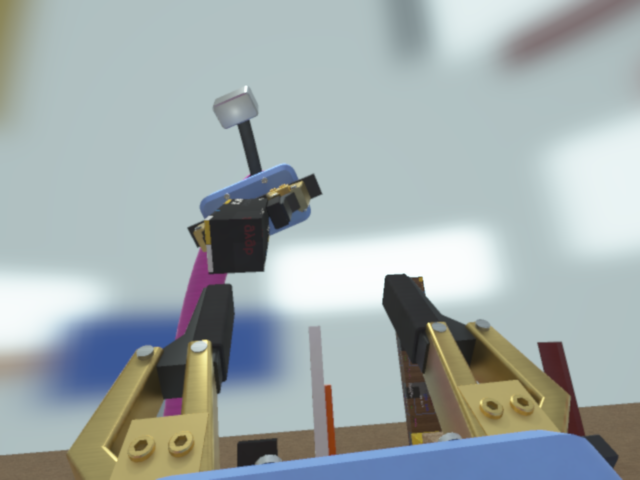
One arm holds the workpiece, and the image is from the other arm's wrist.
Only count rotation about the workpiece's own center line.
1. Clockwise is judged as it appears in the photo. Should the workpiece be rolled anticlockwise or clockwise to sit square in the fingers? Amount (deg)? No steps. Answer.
22° anticlockwise
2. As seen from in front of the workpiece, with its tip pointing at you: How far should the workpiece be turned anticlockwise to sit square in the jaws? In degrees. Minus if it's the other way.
22
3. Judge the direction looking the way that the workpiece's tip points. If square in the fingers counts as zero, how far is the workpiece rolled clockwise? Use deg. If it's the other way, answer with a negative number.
-22
